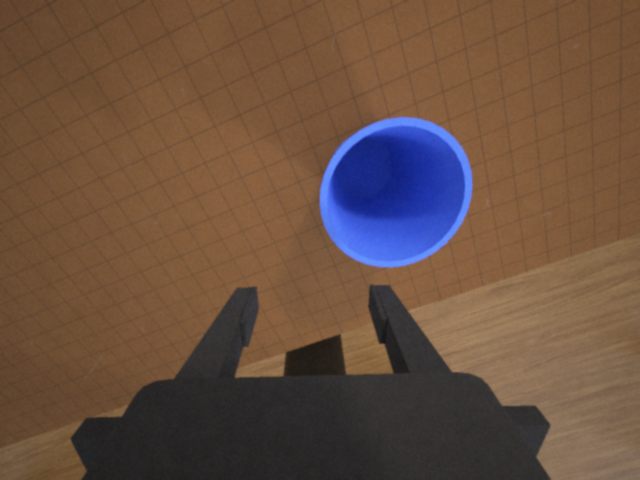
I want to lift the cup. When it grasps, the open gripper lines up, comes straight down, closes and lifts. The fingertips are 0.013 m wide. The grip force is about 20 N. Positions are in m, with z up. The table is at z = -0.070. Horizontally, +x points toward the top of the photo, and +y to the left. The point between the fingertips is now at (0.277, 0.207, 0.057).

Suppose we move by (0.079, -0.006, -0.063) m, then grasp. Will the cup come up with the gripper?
No.

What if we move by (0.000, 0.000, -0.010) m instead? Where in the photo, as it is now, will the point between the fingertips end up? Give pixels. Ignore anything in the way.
(313, 285)

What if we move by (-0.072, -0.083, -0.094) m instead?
(408, 304)
